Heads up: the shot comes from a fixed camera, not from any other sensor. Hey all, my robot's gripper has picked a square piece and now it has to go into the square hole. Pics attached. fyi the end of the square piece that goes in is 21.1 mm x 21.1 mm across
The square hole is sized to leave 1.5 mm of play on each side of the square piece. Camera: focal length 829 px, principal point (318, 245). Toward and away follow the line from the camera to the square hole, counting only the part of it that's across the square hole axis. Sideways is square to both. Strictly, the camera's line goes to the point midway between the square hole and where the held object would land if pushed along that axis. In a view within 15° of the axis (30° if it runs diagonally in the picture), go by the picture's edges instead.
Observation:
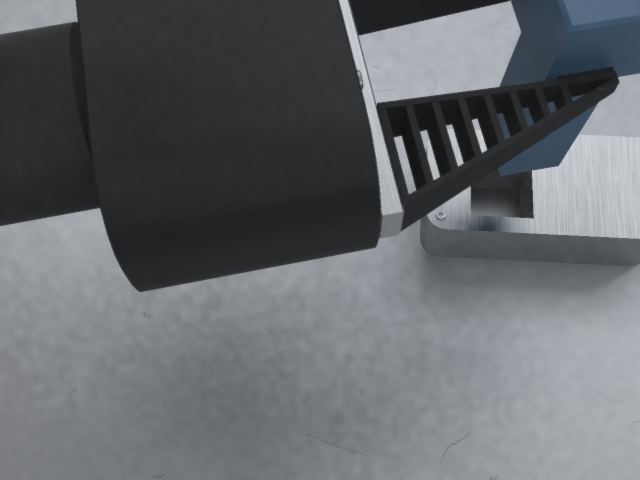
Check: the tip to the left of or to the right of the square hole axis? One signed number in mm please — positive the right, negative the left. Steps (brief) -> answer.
Tip at (520, 145), square hole at (501, 188)
Gap along the axis ≈ 33.2 mm
Pushed straight in, it lands at (503, 188)
Its miss has a component of 1.7 px to the right
Scale that way ≈ 2.61 px/mm
Offset = 1.7 / 2.61 = 0.7 mm
So: 0.7
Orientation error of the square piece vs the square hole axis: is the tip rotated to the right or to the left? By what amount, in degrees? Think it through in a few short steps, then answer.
Tip at (520, 145)
50 mm back along its center line: (561, 65)
If it were straight, that would be at (554, 60)
The difference has a component of 8.0 px to the right
At about 3.43 px/mm, that's 8.0 / 3.43 = 2.3 mm
Its top leans asin(2.3 / 50) = 3° that way, so its tip points to the left
So: left, 3 degrees
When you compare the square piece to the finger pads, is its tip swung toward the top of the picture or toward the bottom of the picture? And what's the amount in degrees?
up, 2 degrees
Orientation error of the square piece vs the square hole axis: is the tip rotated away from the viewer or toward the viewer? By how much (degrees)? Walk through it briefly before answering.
Tip at (520, 145)
50 mm back along its center line: (561, 65)
If it were straight, that would be at (554, 60)
The difference has a component of 2.4 px toward the viewer
At about 2.78 px/mm, that's 2.4 / 2.78 = 0.9 mm
Its top leans asin(0.9 / 50) = 1° that way, so its tip points away from the viewer
So: away, 1 degree
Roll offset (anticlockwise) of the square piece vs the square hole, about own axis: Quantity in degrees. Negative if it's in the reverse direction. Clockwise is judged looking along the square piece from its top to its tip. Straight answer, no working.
15
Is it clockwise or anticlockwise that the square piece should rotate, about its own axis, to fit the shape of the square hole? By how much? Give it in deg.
clockwise, 15 degrees
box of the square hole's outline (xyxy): [470, 160, 533, 218]
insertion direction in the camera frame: [0.02, 0.39, 0.92]
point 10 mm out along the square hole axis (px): (506, 176)
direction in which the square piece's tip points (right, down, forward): [-0.01, 0.36, 0.93]
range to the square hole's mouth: 33.2 cm
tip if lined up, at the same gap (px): (518, 146)
